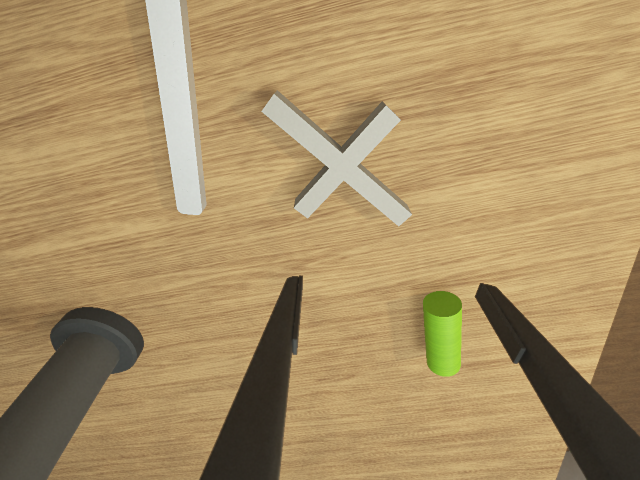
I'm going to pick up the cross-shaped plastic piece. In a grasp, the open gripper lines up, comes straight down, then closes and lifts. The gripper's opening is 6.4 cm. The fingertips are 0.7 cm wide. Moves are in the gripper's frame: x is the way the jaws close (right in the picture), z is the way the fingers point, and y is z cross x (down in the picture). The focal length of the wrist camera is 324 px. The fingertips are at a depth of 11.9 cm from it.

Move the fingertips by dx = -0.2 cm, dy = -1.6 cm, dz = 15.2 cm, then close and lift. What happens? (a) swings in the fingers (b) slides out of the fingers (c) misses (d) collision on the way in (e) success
d

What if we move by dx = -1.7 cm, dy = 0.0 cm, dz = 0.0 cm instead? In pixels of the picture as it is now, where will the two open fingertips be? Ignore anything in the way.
(256, 280) and (431, 287)

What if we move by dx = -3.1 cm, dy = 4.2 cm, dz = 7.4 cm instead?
(259, 256) and (361, 261)
